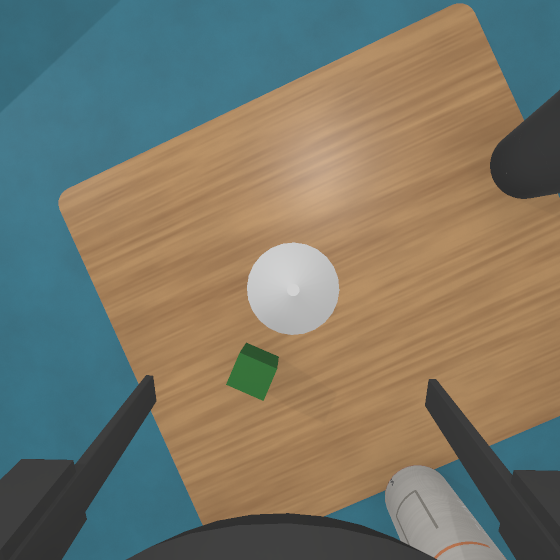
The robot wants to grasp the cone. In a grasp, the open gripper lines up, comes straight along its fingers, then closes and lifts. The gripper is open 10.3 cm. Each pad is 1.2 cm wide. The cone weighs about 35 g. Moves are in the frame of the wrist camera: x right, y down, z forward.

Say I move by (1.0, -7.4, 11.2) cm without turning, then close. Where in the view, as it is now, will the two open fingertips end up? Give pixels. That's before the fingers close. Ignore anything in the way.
(229, 236) and (367, 236)

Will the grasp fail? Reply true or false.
true
